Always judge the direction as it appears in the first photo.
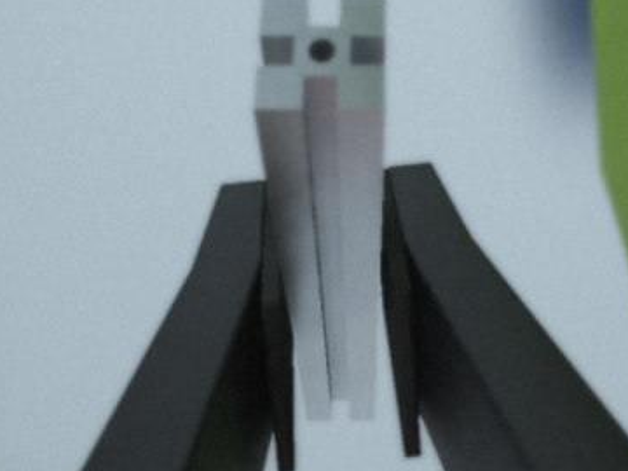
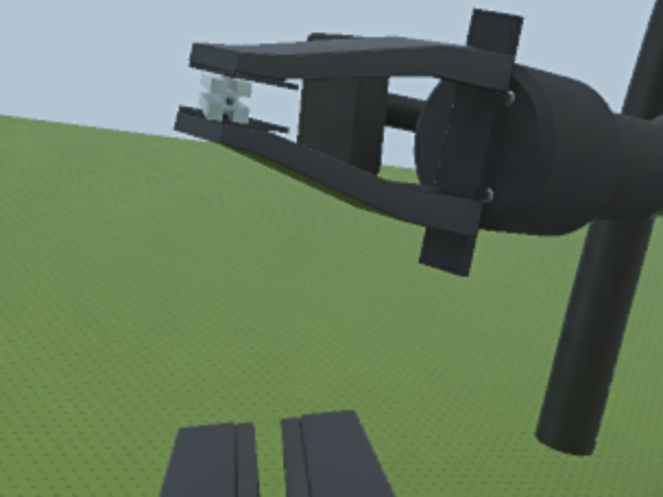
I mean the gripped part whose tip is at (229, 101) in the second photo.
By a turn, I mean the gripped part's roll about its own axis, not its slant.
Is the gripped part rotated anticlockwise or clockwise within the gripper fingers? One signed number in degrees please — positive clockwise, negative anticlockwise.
6.3
